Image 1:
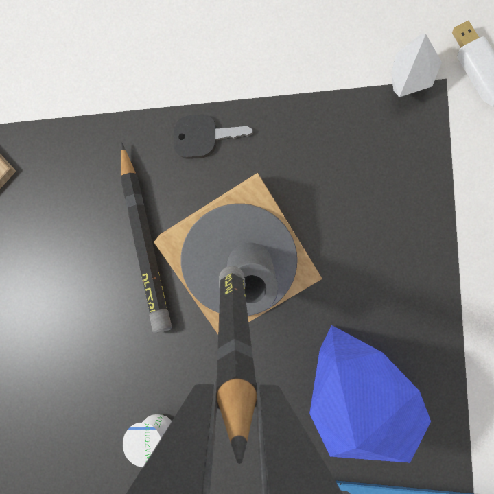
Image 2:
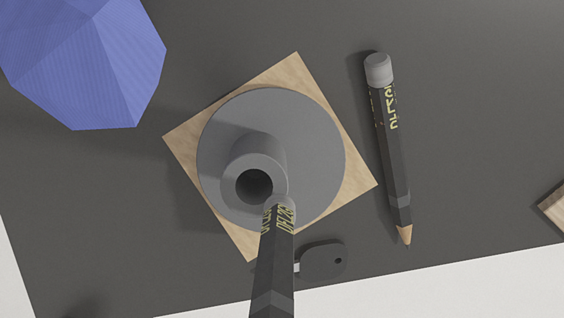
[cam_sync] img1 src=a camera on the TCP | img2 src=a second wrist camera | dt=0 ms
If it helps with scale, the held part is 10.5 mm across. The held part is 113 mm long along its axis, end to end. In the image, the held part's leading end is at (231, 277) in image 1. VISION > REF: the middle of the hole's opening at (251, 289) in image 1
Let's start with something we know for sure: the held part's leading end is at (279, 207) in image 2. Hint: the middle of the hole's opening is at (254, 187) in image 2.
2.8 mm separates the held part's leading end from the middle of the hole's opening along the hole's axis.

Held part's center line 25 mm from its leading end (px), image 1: (232, 297)
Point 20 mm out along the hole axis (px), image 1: (252, 305)
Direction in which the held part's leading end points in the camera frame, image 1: [-0.04, -0.23, 0.97]
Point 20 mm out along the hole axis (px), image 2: (251, 205)
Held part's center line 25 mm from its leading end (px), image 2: (277, 234)
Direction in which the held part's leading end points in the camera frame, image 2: [0.02, -0.23, 0.97]
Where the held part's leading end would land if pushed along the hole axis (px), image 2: (279, 205)
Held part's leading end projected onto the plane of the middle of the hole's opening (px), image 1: (231, 275)
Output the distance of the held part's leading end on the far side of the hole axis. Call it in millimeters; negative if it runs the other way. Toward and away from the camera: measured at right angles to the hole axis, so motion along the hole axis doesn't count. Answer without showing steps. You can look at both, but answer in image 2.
+6.0
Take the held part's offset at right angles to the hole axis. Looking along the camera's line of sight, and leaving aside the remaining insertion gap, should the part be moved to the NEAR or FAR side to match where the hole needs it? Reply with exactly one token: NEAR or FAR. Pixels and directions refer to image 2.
NEAR
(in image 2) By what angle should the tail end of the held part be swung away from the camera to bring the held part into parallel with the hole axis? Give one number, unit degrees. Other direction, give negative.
0
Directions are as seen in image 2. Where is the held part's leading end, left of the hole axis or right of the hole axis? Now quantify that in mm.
8.7 mm right
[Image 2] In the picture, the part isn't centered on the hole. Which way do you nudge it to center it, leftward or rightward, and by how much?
Leftward, 8.7 mm
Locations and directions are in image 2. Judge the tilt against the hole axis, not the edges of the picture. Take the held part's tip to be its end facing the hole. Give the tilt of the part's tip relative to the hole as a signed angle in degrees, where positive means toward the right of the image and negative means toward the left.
+2°
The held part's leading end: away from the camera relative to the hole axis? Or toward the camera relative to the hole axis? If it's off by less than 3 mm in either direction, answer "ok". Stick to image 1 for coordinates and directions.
Toward
